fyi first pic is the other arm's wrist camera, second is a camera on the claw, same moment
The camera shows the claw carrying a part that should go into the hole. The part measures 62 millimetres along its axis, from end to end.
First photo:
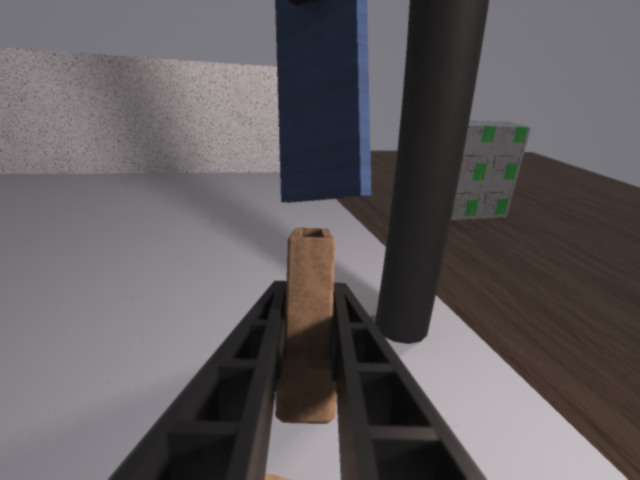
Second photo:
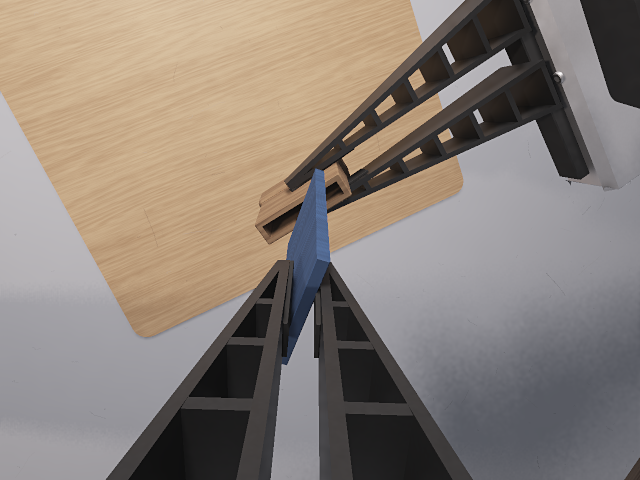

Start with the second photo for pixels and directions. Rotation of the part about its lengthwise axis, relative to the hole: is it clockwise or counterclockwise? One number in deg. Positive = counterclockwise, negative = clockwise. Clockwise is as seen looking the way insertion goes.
38
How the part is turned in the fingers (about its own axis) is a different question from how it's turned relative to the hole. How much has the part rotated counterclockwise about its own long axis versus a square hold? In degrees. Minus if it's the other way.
-17
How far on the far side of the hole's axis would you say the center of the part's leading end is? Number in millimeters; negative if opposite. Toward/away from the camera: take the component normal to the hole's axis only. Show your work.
The second photo: tip at [305, 208], hole at [302, 210]
The first photo: tip at [321, 199], hole at [311, 232]
Let g be the gap along the axis, d the offset away from the second photo's camera, and s the offset to the right in the second photo
s ≈ 0.9 mm
In the second photo it looks -0.5 mm out along the axis: 0.32 g + 0.95 d - 0.01 s = -0.5
In the first photo it looks 7.8 mm out along the axis: 1.0 g + 0.04 d - 0.05 s = 7.8
Solving: g = 8.0 mm, d = -3.2 mm
Answer: -3.2
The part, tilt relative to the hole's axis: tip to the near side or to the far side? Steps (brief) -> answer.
Tip at [305, 208]
50 mm back along its center line: [302, 286]
If it were straight, that would be at [302, 273]
The difference has a component of 13.6 px to the far side
At about 3.63 px/mm, that's 13.6 / 3.63 = 3.7 mm
Its tail end leans asin(3.7 / 50) = 4° that way, so its tip points to the near side
Answer: Near side
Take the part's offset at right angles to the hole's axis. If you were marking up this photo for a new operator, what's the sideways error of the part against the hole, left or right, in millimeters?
Right, 0.9 mm
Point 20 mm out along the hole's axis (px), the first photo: [314, 150]
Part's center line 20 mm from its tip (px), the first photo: [319, 115]
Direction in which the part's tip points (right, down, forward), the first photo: [0.03, 1.00, 0.04]
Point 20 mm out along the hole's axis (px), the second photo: [301, 229]
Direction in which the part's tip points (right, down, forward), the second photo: [-0.01, -0.45, 0.89]
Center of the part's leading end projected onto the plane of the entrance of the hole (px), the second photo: [305, 202]
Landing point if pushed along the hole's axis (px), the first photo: [320, 233]
